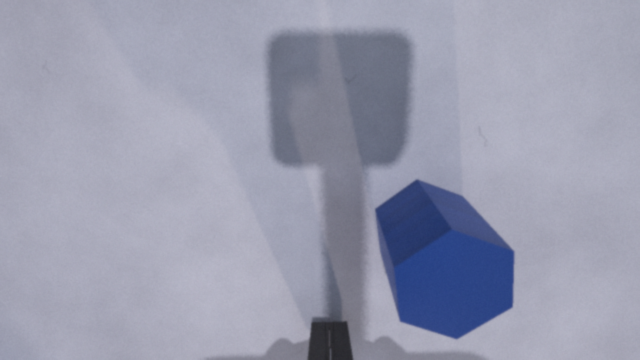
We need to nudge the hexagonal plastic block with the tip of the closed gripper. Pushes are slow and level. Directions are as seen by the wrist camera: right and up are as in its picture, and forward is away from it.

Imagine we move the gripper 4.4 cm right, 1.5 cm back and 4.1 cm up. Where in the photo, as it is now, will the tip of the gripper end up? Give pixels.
(441, 250)

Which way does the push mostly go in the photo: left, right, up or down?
right

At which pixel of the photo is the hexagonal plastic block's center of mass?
(434, 251)

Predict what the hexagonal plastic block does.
It slides, and turns counterclockwise by about 35° (seen from above).

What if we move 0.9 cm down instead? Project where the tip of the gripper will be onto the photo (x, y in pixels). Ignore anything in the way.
(329, 356)
